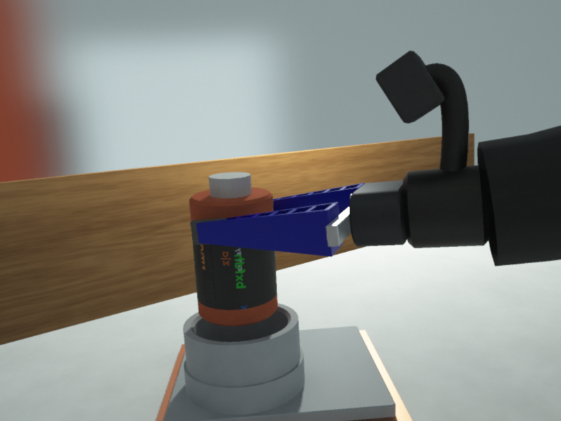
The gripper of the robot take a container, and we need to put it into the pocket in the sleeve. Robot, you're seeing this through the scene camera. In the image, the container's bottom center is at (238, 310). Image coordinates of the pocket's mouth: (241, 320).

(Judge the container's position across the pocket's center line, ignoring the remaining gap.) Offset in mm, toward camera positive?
-6.4 mm
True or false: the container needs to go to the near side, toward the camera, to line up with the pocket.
True
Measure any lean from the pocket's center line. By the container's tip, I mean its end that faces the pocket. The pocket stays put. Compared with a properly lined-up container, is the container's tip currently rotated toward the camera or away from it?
The tip is rotated 3° away from the camera.
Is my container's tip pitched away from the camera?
Yes.
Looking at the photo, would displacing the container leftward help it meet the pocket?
No
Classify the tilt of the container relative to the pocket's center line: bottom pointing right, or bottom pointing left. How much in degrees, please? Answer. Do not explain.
1° left
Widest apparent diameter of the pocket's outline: 95 px
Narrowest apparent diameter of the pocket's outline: 35 px
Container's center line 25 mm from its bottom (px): (236, 274)
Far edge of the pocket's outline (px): (239, 304)
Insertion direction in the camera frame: [0.06, 0.98, 0.17]
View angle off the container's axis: 66°
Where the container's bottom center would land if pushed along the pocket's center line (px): (239, 317)
